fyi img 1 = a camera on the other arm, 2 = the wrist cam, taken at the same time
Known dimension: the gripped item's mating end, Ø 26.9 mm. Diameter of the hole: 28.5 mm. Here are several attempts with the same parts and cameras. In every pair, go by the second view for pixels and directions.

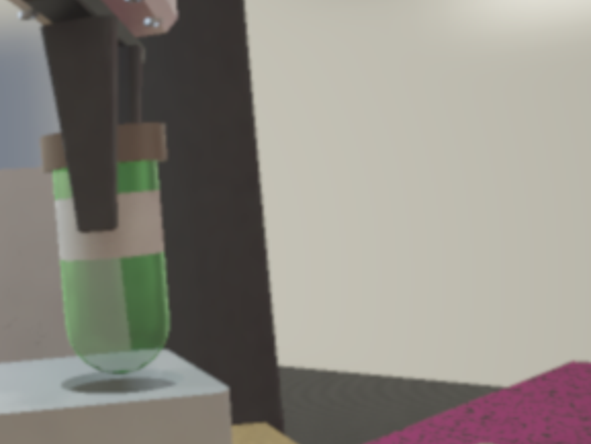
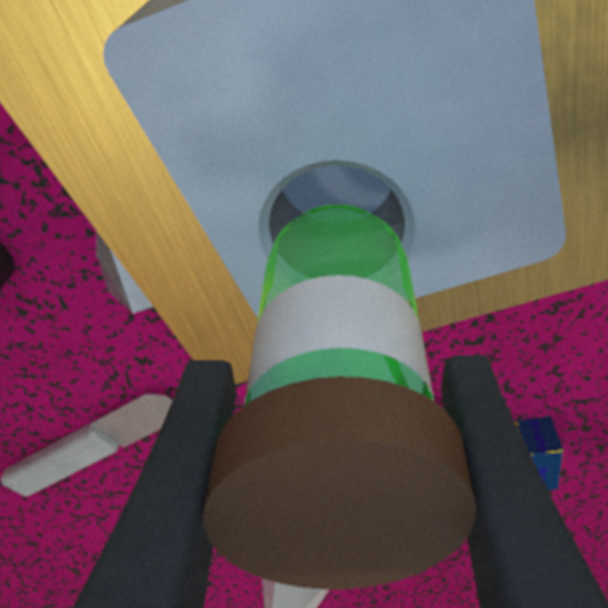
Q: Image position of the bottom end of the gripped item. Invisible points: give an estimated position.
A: (337, 239)

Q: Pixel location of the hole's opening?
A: (337, 233)

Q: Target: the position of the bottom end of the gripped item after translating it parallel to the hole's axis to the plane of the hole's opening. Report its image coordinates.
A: (337, 233)

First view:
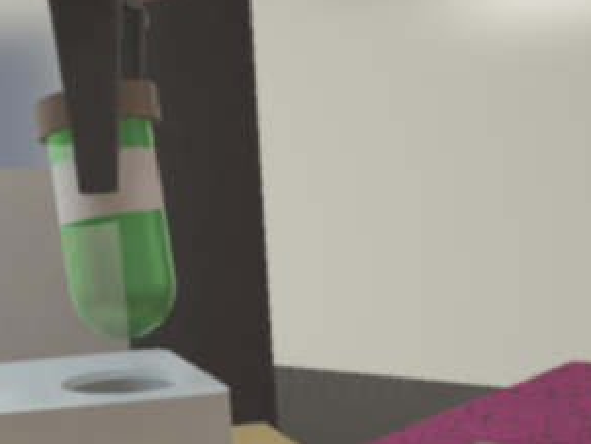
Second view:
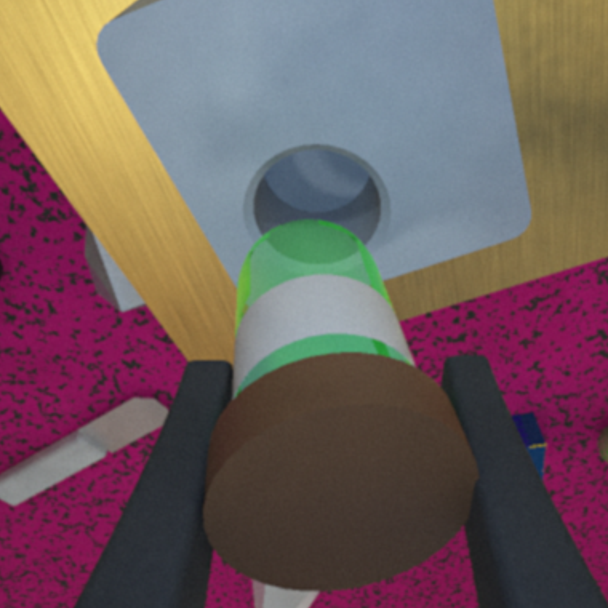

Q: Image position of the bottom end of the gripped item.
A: (304, 258)

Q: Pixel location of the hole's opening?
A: (317, 215)

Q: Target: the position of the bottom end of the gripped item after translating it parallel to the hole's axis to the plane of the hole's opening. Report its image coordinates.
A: (305, 229)

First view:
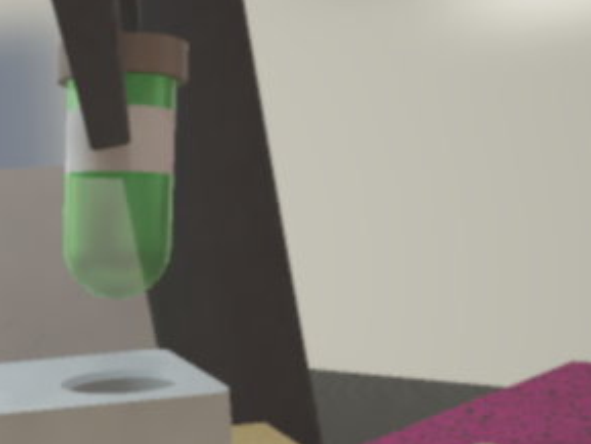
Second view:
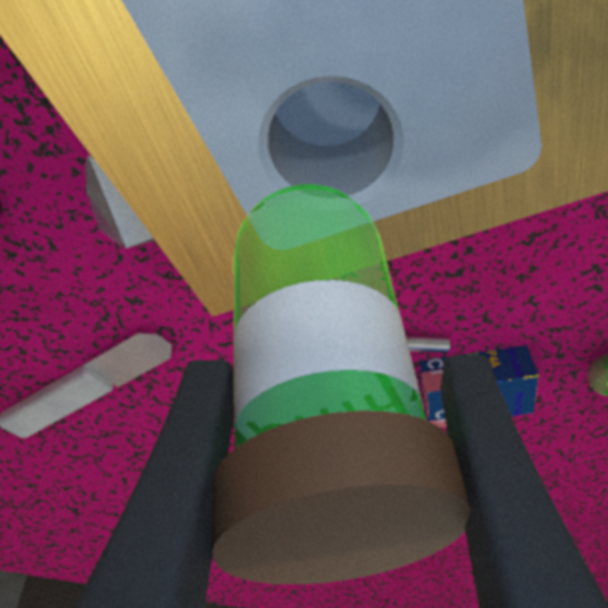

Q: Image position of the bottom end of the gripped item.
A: (303, 212)

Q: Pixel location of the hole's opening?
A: (331, 148)

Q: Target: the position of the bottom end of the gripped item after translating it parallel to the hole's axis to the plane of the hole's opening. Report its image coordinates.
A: (301, 154)

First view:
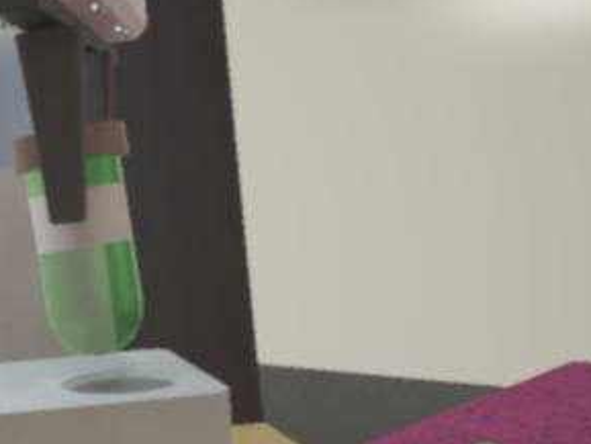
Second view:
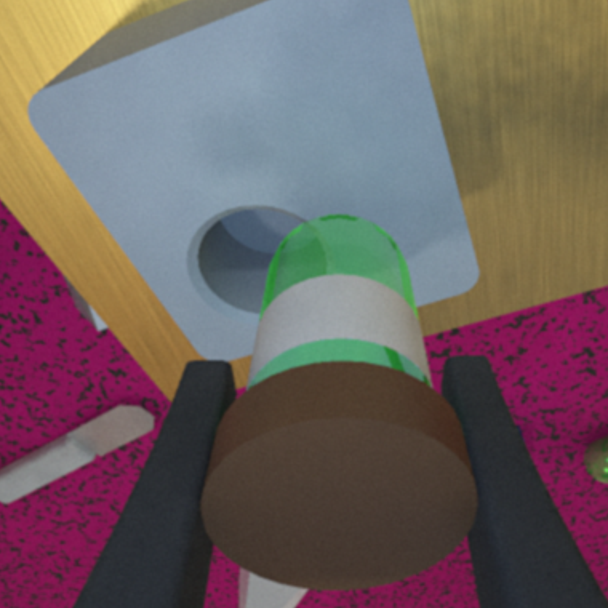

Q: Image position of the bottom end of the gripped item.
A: (338, 251)

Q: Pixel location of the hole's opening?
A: (262, 270)

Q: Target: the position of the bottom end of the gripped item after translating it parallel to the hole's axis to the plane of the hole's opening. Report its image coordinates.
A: (338, 239)
